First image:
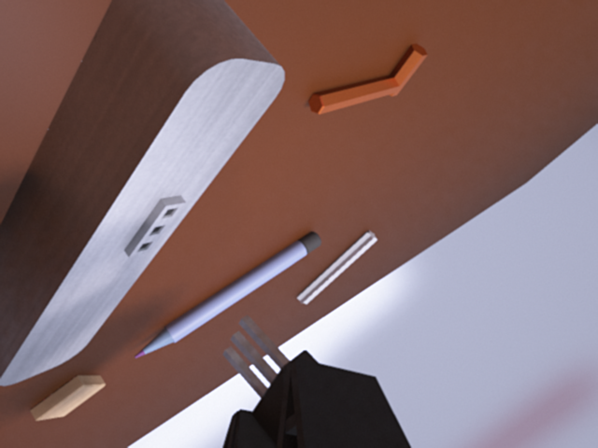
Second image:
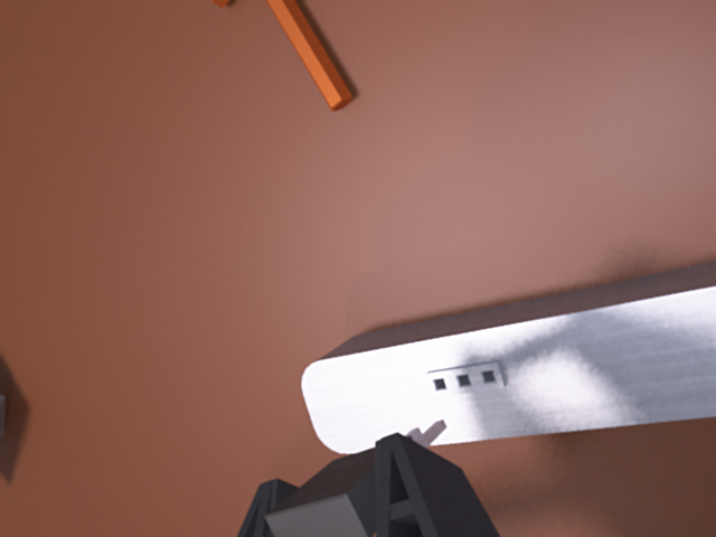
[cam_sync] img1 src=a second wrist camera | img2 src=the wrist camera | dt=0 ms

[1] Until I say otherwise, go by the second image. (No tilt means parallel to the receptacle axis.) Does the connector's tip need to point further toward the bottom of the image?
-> Yes
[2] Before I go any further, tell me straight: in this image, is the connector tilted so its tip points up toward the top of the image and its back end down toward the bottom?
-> Yes
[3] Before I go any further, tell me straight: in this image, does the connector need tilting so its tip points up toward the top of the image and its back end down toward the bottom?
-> No
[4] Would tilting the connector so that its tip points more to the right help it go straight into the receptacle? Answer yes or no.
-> no
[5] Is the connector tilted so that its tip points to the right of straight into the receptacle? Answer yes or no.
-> yes
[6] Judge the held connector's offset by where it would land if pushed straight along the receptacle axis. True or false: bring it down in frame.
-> True
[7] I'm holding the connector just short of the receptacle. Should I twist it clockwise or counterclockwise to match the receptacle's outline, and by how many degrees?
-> Clockwise, 13 degrees.
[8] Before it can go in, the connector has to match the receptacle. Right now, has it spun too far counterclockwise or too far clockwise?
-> counterclockwise
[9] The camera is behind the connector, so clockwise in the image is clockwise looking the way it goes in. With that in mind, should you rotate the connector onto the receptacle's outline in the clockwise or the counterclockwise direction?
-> Rotate it in the clockwise direction.
